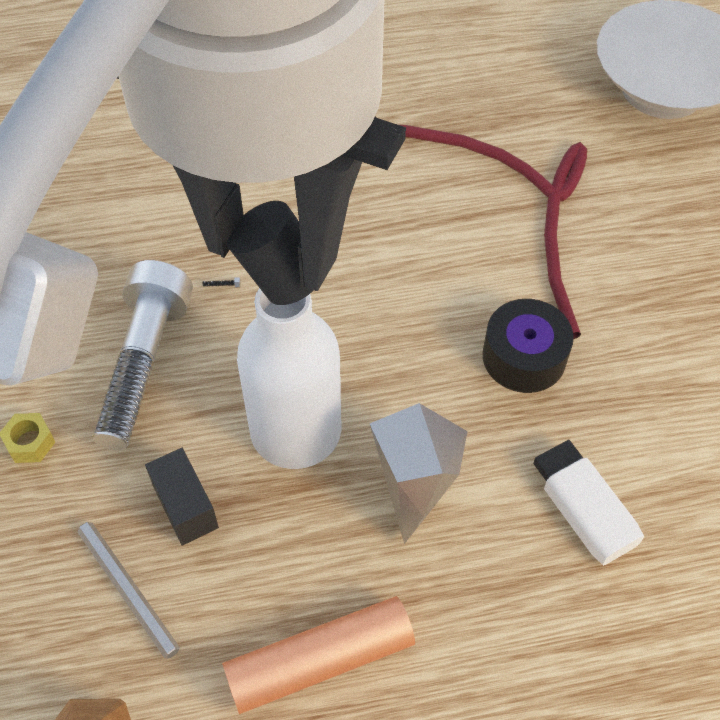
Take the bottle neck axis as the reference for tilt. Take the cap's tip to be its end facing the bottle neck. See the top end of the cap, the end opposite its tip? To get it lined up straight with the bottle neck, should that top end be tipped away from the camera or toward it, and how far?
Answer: Toward the camera, 16 degrees.

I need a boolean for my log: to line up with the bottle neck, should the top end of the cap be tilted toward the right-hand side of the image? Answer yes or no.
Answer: yes

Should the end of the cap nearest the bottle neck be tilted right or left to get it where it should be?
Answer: left

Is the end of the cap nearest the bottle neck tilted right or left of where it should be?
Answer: right

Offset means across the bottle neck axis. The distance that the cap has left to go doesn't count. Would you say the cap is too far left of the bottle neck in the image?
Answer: No

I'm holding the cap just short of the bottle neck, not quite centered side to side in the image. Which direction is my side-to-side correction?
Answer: Leftward.

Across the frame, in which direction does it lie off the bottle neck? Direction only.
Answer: right
